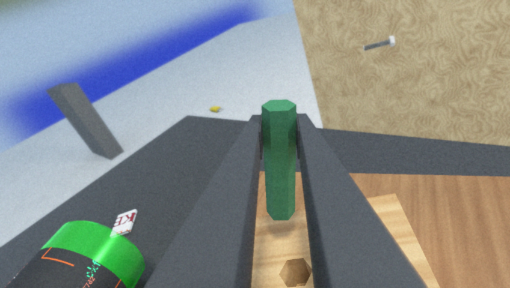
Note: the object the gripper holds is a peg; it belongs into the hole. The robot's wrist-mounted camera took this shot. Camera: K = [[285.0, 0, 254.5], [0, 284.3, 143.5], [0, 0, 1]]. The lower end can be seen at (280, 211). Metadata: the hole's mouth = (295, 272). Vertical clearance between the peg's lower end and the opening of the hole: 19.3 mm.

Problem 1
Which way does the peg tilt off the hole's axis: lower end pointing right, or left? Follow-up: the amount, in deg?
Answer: 15.3° left
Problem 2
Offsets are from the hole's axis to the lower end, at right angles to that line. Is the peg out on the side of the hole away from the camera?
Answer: Yes
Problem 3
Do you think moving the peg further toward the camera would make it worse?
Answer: No
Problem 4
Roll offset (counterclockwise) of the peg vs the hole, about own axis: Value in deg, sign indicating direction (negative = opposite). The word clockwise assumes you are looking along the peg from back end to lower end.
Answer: 1.8
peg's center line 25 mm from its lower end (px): (279, 168)
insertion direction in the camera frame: [0.32, 0.81, 0.50]
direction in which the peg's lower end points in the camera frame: [0.06, 0.87, 0.49]
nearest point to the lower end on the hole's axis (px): (284, 245)
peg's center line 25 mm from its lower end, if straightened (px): (265, 171)
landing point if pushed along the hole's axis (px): (291, 237)
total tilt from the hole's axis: 15.3°
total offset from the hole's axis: 20 mm
